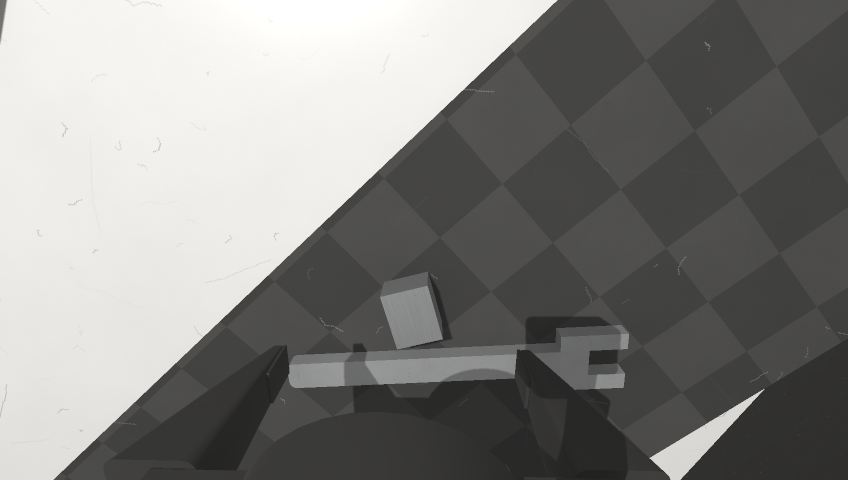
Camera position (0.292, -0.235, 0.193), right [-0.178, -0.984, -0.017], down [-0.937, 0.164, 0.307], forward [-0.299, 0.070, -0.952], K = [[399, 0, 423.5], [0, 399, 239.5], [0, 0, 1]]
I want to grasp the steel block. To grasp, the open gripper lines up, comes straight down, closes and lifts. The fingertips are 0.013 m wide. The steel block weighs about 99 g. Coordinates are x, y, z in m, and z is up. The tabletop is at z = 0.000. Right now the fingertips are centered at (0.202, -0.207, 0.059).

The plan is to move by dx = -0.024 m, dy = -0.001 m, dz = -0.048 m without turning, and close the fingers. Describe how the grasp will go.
A finger catches its edge, and pushes it aside.
